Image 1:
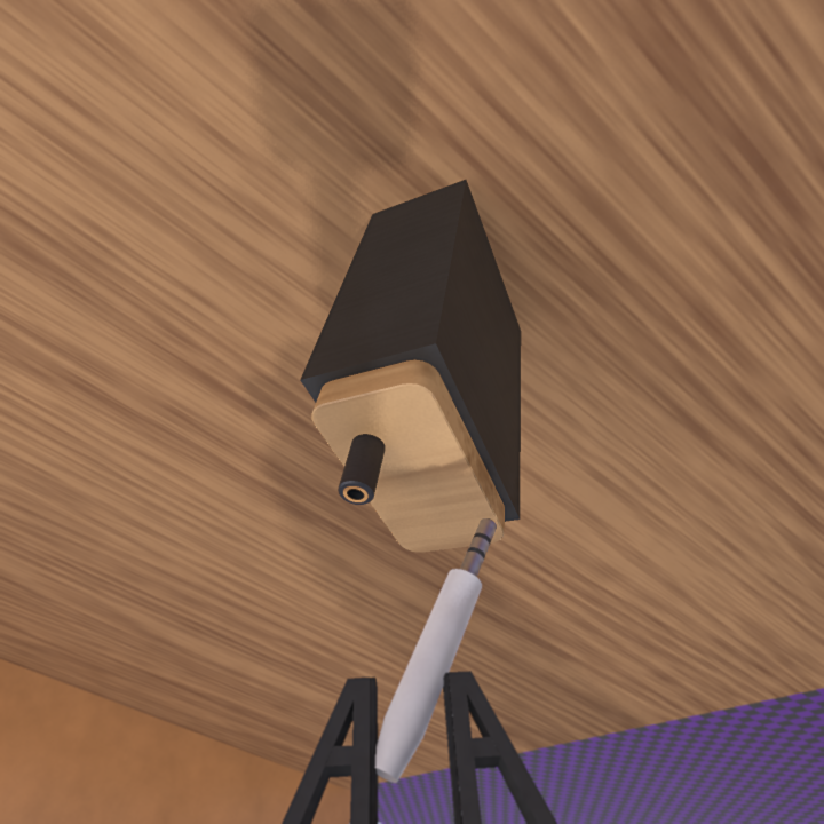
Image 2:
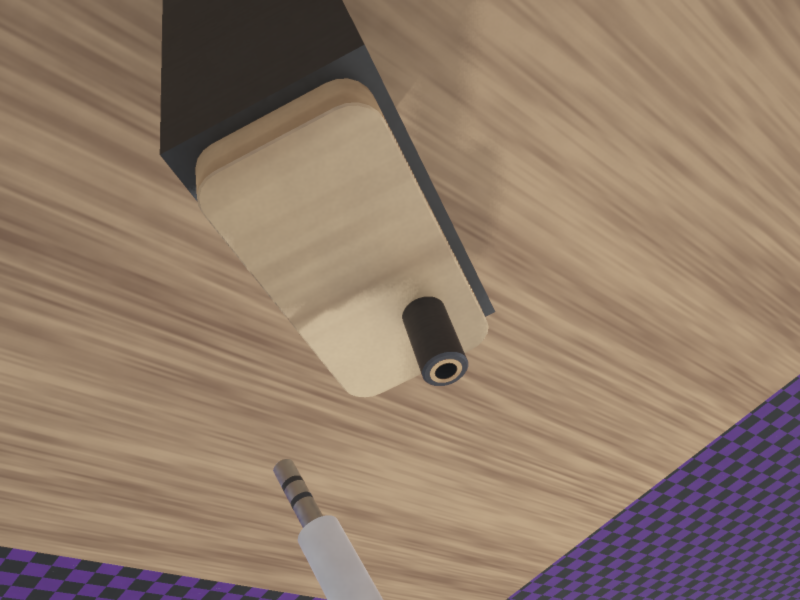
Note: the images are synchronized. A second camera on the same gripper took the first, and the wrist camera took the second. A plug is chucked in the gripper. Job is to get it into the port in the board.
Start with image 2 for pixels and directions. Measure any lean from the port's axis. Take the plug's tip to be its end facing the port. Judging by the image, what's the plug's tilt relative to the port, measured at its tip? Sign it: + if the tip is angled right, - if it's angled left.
-16°
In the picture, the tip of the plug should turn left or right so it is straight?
right
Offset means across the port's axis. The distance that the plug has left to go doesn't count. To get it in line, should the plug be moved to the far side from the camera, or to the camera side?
To the camera side, 2.3 mm.
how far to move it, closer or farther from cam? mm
closer, 2.3 mm
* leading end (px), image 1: [489, 522]
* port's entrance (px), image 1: [355, 494]
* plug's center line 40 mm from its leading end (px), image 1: [407, 718]
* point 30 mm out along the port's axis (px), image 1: [321, 619]
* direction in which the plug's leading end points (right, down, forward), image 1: [0.41, -0.64, 0.65]
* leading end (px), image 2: [282, 464]
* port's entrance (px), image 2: [445, 370]
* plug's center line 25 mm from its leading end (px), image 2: [351, 592]
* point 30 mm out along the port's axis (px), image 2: [504, 522]
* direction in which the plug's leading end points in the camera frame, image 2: [-0.49, -0.56, 0.67]
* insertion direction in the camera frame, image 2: [-0.23, -0.64, 0.73]
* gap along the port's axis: 8.2 mm
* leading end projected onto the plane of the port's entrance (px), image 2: [276, 425]
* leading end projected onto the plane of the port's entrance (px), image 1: [491, 490]
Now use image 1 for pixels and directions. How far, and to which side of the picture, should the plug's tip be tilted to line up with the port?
16° to the left
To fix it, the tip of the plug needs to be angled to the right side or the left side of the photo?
It needs to be angled to the left side.
